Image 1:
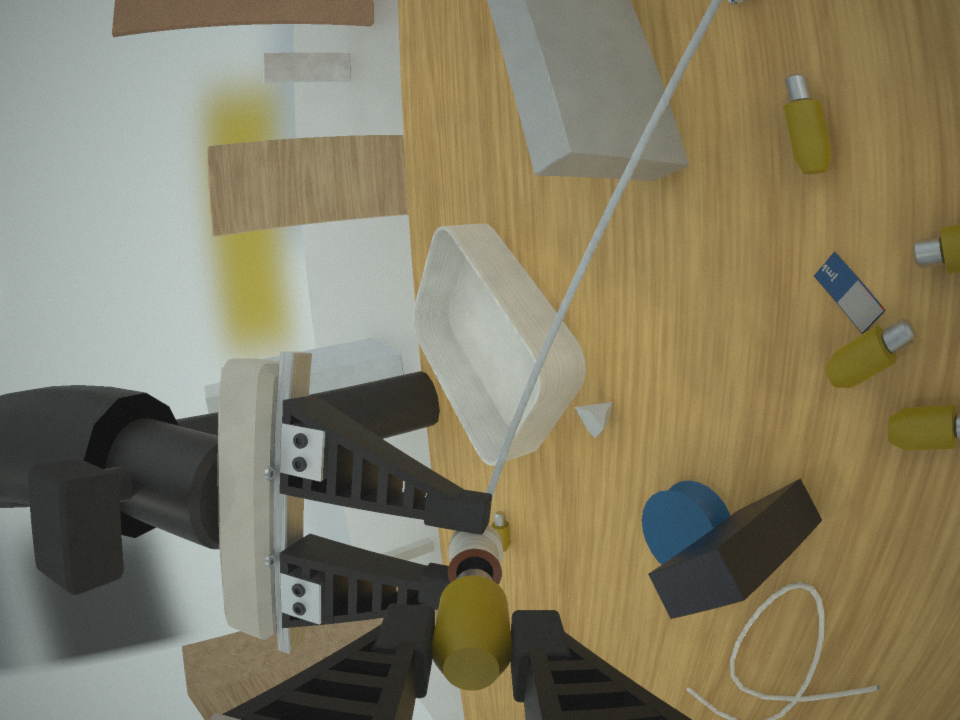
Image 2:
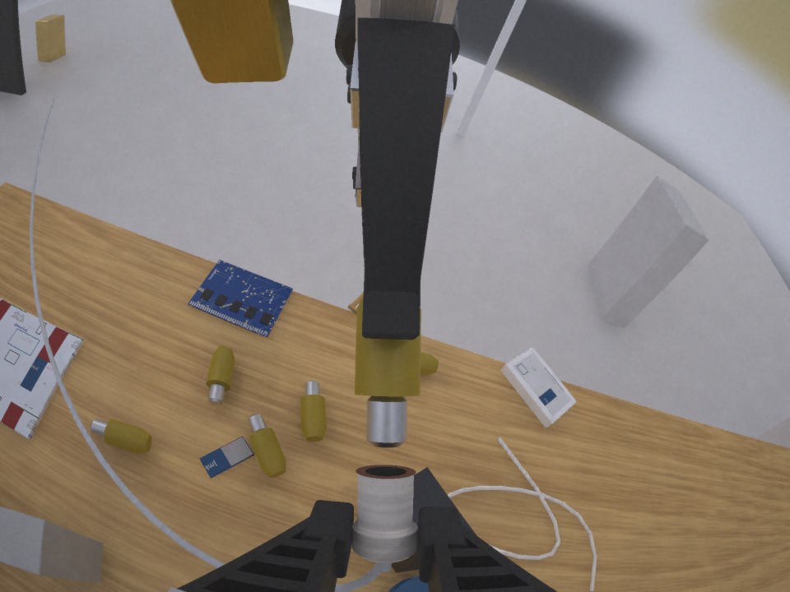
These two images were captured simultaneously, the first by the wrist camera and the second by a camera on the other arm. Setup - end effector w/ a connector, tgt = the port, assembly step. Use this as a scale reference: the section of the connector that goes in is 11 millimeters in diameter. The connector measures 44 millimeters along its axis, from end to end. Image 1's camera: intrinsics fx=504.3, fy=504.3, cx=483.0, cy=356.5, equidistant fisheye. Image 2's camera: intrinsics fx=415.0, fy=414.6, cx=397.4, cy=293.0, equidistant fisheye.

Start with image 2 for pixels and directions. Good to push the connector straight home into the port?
Yes. It's lined up and straight, so slide it straight in.
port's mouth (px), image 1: [474, 573]
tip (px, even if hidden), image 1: [474, 583]
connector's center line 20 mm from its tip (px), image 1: [473, 616]
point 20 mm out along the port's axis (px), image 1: [473, 602]
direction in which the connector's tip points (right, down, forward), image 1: [0.00, 0.01, 1.00]
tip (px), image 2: [386, 445]
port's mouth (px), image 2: [385, 471]
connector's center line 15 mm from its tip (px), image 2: [387, 390]
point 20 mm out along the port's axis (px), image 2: [387, 400]
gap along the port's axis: 7.5 mm
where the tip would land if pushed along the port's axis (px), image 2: [386, 471]
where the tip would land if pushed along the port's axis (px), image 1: [474, 573]
